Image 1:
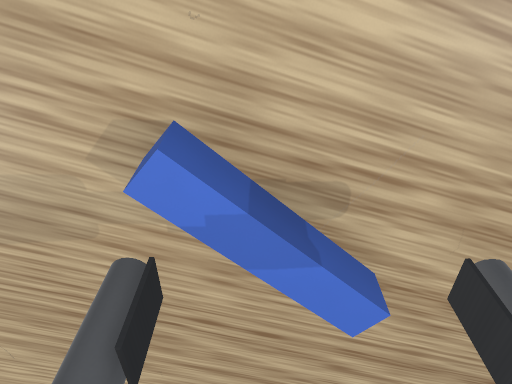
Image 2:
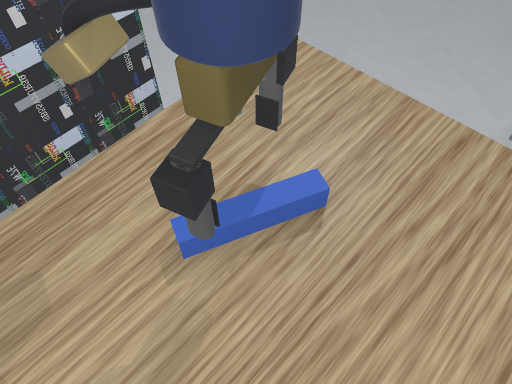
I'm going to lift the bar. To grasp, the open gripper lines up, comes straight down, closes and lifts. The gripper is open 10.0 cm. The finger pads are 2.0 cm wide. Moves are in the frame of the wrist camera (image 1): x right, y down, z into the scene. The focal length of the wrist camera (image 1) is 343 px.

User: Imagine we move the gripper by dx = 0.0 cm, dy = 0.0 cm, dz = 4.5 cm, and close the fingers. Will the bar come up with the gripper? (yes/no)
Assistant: yes

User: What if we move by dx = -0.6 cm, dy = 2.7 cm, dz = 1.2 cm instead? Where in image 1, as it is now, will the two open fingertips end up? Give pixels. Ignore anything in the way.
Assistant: [153, 340] and [420, 342]

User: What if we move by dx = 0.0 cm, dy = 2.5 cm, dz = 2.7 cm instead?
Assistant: [177, 322] and [417, 323]
